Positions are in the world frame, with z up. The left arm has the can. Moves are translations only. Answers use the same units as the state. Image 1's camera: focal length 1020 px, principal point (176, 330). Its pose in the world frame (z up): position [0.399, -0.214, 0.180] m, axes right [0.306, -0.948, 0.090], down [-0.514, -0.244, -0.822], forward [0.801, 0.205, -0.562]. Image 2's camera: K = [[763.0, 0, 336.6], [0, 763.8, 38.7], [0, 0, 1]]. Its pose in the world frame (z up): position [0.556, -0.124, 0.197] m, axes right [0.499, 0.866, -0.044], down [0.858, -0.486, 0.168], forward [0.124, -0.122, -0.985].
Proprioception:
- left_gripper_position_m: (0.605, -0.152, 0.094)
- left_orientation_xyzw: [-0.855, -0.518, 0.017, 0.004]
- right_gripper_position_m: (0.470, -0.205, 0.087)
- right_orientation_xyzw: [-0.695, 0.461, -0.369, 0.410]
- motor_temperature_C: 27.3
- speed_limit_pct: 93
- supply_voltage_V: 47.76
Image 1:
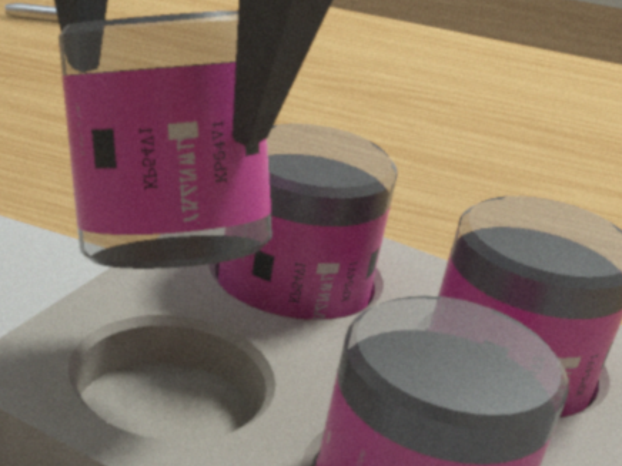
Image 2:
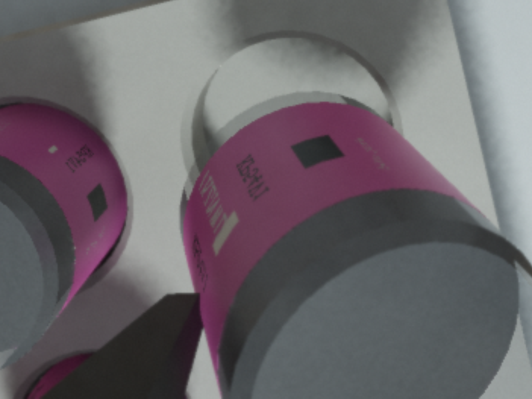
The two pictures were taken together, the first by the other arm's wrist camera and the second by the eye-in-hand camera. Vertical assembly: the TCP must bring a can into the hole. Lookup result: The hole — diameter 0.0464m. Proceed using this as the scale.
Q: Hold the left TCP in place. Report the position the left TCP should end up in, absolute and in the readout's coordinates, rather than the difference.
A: (0.605, -0.152, 0.094)
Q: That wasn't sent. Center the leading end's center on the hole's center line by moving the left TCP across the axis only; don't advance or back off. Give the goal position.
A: (0.602, -0.155, 0.094)
